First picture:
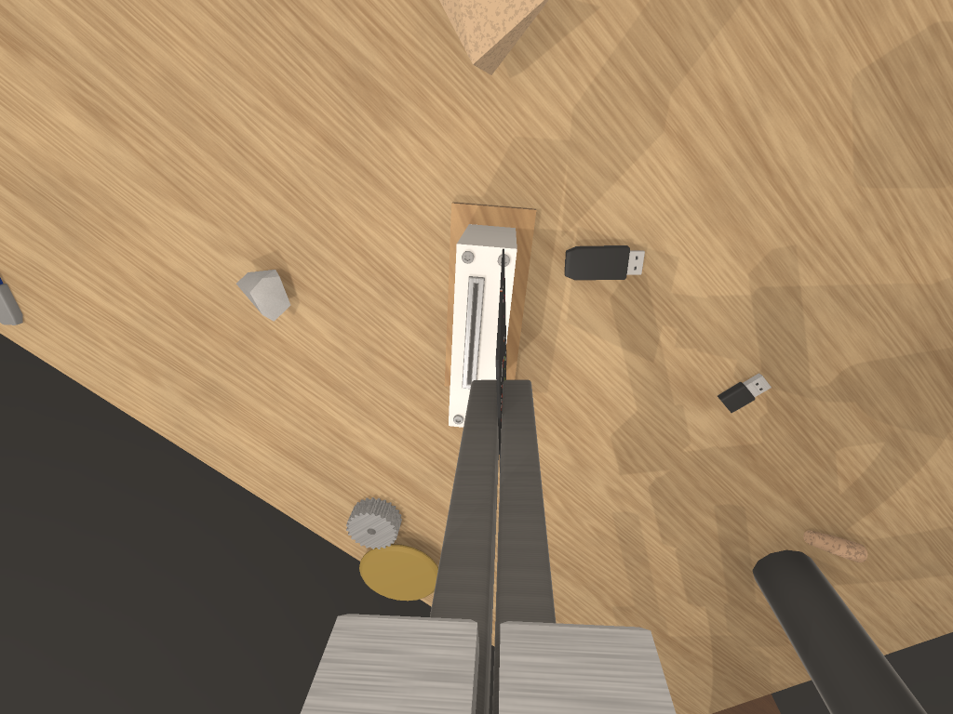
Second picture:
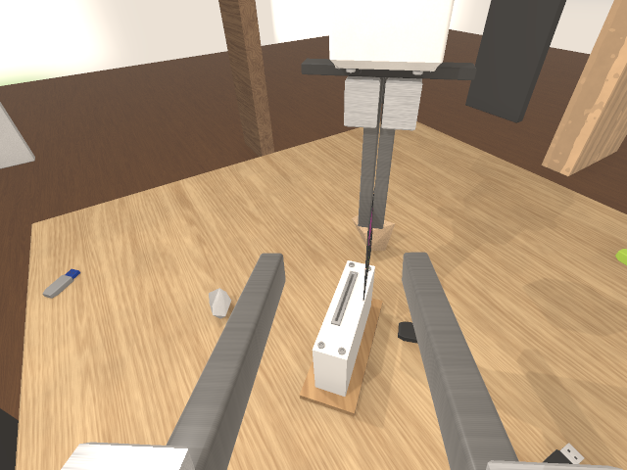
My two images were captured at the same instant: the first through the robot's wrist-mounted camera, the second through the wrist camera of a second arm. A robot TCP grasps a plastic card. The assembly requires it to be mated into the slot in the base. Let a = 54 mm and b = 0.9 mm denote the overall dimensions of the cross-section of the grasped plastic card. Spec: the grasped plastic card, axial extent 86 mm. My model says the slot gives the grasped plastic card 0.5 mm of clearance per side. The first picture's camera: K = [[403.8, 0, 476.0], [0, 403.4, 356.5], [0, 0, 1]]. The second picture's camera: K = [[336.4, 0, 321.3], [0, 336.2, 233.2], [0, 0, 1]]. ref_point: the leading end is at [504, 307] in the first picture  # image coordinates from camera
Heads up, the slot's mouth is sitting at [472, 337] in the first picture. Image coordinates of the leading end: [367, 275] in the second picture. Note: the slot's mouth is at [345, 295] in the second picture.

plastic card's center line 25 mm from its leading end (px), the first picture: [503, 334]
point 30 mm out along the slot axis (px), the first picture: [466, 364]
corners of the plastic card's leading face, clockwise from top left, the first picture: [502, 251], [504, 251], [506, 354], [504, 354]
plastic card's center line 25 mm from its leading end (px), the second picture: [368, 257]
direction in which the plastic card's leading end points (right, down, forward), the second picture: [0.05, 0.69, 0.72]
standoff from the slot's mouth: 9.3 mm
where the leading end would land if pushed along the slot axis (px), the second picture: [366, 282]
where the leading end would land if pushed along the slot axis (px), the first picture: [504, 300]
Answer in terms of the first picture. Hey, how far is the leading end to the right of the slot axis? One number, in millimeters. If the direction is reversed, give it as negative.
13.3
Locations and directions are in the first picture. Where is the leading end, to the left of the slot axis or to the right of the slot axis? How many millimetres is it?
13.3 mm right
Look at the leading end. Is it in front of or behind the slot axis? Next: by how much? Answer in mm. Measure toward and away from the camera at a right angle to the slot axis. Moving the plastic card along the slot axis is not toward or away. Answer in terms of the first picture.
21.2 mm in front
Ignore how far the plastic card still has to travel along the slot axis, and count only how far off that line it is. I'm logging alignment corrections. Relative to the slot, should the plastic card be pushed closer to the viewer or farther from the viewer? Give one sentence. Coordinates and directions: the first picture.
It should be pushed farther from the viewer.
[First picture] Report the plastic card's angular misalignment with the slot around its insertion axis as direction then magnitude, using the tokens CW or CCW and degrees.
CCW 7
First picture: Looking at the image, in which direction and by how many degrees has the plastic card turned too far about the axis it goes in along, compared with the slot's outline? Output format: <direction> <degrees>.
counterclockwise 7
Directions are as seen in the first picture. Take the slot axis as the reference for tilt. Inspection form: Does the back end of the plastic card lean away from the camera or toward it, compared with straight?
The back end leans 6° away from the camera.
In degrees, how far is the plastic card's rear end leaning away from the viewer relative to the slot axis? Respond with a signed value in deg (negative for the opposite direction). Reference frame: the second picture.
-6
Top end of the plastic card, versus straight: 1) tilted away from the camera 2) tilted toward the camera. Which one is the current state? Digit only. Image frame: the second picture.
2
